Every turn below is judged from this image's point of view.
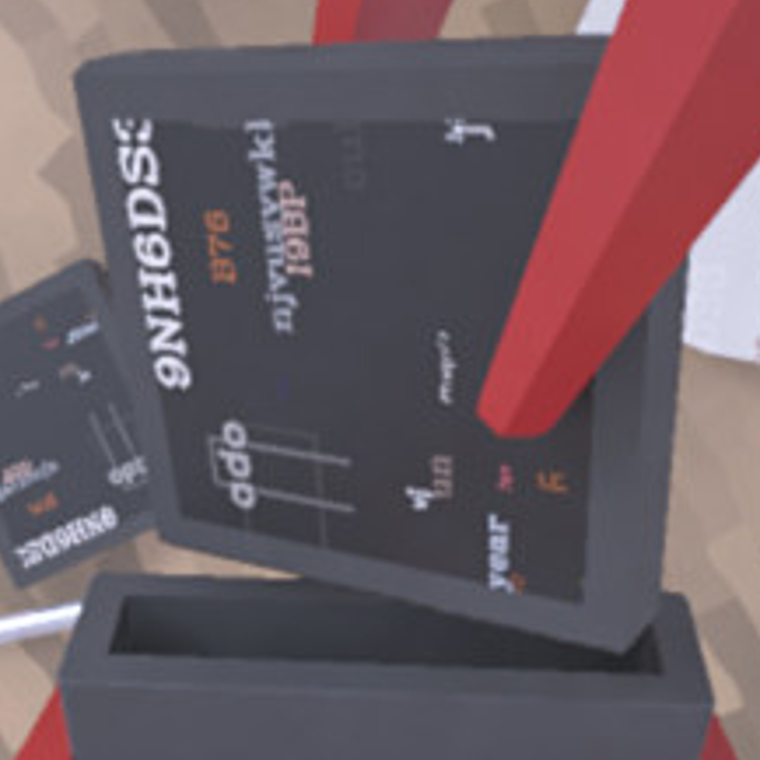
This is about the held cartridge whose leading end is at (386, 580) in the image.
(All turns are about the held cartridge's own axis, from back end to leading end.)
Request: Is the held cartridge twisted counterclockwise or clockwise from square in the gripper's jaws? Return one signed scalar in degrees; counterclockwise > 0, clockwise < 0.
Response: 28
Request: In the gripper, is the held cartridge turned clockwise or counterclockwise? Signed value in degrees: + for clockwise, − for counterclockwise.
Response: -28
